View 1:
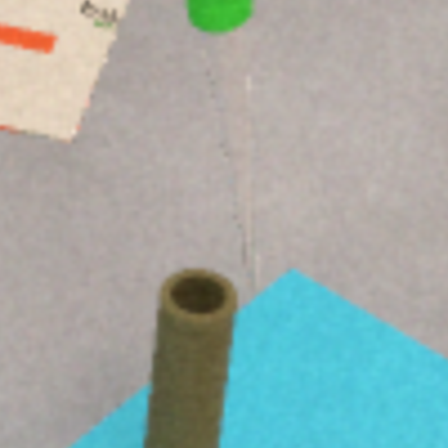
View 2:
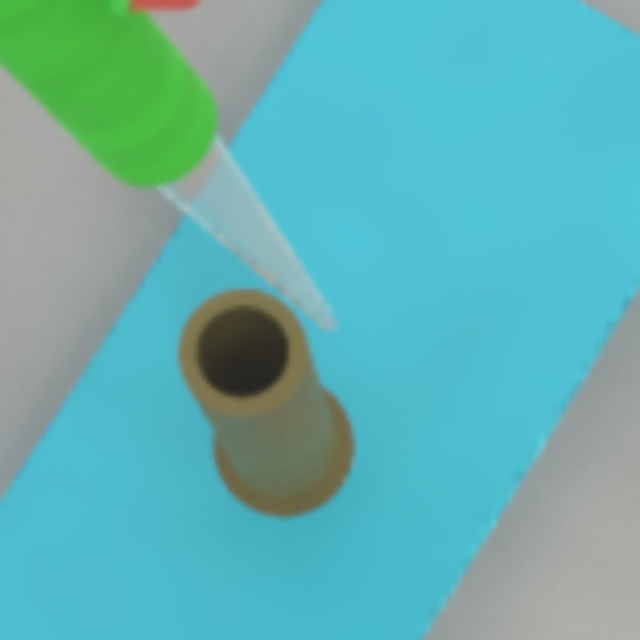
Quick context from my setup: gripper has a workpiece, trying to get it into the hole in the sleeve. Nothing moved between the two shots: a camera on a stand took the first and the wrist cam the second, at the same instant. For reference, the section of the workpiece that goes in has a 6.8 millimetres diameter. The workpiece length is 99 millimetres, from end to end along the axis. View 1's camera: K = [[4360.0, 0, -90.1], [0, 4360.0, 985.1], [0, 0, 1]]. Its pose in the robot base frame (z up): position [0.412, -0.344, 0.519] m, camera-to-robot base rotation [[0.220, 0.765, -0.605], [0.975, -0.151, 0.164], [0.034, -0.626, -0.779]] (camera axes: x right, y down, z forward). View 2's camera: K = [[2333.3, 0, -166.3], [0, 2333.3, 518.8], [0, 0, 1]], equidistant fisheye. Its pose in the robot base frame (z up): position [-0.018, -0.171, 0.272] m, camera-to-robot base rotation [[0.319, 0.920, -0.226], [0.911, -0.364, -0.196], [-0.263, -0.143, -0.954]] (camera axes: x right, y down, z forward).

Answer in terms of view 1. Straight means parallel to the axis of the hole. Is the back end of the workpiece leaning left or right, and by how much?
Left, 11°
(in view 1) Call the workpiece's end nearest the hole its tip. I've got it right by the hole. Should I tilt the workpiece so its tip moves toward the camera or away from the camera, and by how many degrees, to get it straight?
Tip away from the camera, 5°
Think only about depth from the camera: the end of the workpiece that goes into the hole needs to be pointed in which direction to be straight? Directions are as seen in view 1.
Away from the camera
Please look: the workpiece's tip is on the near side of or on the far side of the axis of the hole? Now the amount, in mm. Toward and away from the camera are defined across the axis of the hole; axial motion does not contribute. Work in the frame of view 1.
far side, 2.0 mm
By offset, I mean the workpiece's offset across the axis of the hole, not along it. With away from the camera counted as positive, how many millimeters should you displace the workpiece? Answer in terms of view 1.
-2.0 mm
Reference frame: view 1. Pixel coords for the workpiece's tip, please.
(253, 285)
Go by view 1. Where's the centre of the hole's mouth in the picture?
(198, 295)
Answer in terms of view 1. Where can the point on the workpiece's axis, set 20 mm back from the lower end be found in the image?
(240, 178)
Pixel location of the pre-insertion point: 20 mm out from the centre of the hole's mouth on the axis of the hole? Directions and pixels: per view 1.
(209, 196)
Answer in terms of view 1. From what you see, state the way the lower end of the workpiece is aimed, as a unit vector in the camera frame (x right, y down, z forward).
[0.15, 0.70, 0.70]
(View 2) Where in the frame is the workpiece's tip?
(329, 323)
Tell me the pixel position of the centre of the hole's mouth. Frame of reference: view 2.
(242, 351)
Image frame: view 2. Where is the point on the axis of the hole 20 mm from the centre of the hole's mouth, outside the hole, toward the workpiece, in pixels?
(220, 301)
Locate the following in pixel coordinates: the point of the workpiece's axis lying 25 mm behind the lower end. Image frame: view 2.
(251, 234)
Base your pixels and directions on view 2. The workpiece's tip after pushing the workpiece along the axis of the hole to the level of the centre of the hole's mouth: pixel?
(330, 327)
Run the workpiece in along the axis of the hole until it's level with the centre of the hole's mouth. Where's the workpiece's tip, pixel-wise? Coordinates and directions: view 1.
(252, 292)
